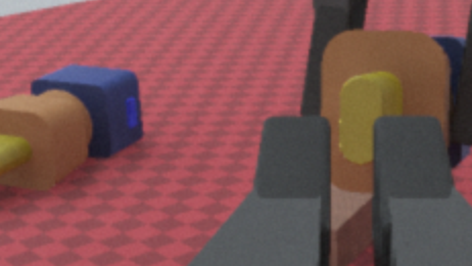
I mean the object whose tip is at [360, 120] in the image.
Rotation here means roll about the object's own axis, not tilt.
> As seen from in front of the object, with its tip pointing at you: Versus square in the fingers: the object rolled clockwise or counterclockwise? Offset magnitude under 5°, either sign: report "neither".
Counterclockwise
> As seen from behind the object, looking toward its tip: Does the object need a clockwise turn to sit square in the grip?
No
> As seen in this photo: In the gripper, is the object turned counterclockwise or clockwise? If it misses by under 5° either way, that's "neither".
Counterclockwise
